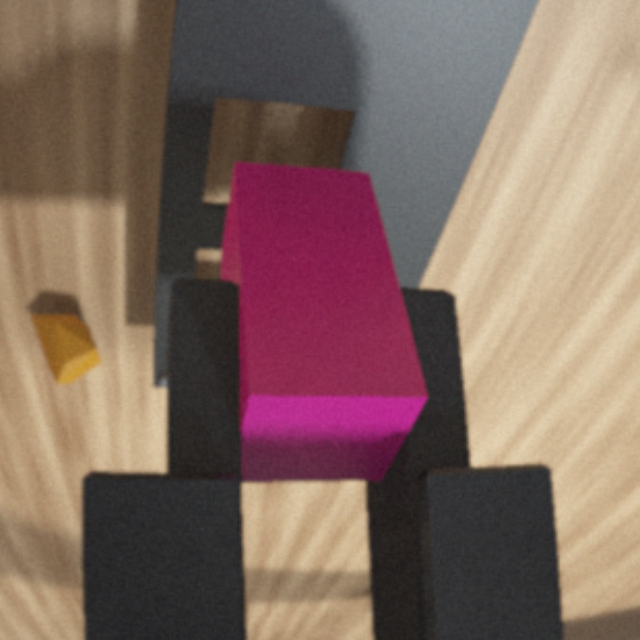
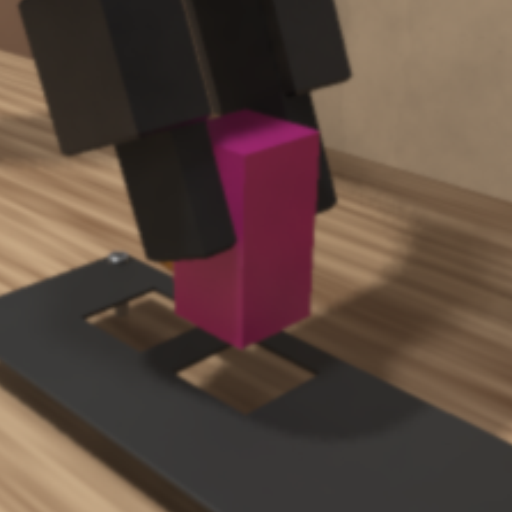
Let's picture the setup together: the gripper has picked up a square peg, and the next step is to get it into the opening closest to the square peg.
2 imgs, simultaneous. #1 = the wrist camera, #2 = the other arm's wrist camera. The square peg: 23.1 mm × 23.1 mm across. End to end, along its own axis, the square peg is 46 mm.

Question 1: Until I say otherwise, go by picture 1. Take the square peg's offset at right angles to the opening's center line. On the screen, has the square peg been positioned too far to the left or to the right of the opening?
It has been positioned too far to the right.
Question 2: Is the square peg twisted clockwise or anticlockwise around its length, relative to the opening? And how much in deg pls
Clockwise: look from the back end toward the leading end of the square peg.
0°
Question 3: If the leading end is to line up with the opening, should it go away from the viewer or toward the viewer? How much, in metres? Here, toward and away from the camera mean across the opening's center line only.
0.000 m
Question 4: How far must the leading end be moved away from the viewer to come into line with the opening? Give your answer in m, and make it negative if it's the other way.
0.000
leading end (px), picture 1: [291, 217]
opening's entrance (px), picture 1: [276, 159]
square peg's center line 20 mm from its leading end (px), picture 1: [303, 301]
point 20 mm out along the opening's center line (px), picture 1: [285, 229]
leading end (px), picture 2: [242, 314]
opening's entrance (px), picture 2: [246, 371]
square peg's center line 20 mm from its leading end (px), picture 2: [243, 239]
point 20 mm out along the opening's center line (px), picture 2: [246, 301]
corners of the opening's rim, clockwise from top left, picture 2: [171, 371], [246, 334], [320, 372], [245, 415]
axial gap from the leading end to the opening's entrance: 0.017 m
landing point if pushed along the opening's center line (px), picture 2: [242, 374]
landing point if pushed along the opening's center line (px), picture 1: [283, 160]
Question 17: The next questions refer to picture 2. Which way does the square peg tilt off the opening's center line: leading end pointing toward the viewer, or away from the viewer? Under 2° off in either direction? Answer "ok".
ok
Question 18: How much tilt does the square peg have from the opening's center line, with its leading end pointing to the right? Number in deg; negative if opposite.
0
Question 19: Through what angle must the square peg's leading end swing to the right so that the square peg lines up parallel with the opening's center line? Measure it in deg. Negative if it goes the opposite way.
0
